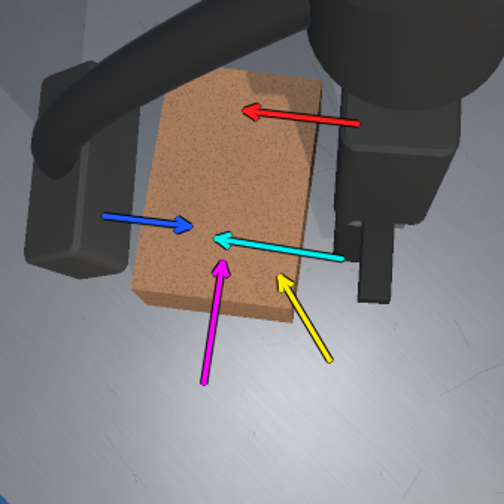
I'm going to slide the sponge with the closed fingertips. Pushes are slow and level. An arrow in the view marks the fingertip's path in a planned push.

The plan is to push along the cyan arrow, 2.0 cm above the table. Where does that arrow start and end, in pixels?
From (342, 258) to (216, 238)

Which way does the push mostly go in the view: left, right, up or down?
left

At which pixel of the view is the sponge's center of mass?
(232, 194)

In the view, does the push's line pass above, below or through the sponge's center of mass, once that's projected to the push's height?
Below it

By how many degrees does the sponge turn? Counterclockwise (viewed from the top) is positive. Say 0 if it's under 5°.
-31
